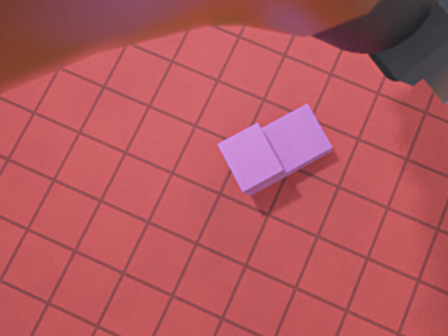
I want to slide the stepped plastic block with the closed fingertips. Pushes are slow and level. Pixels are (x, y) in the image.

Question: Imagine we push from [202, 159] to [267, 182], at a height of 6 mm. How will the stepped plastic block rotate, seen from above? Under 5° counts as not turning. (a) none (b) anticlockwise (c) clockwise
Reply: b
